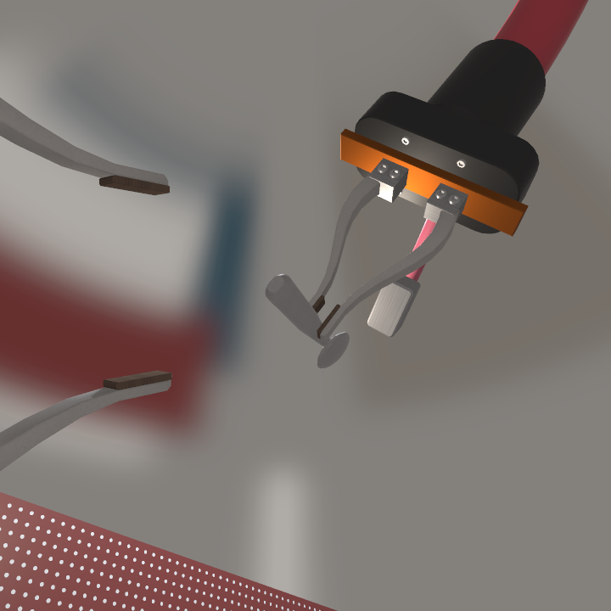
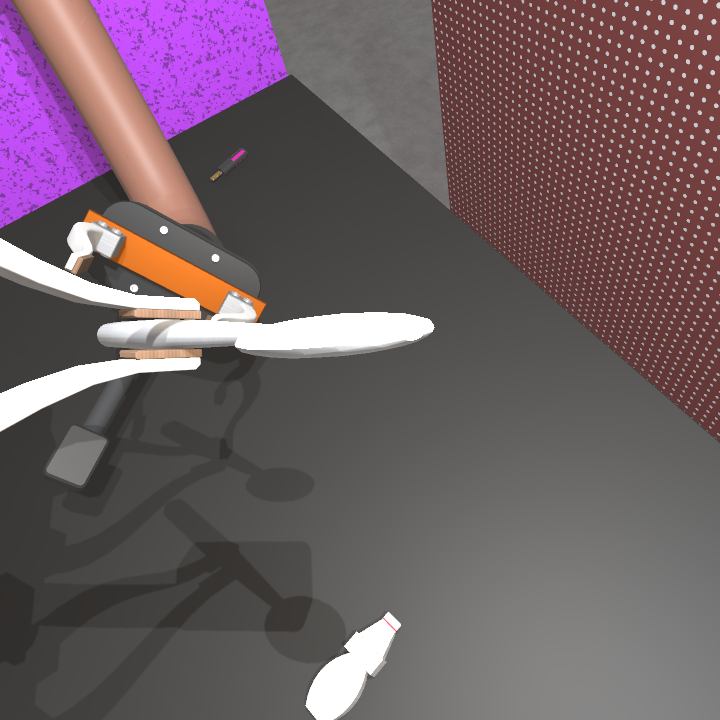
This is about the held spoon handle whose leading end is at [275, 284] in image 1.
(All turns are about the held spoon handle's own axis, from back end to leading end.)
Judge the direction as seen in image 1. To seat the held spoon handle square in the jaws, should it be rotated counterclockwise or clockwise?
counterclockwise

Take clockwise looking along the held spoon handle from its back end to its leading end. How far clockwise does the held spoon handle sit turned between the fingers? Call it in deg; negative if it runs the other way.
-9.8
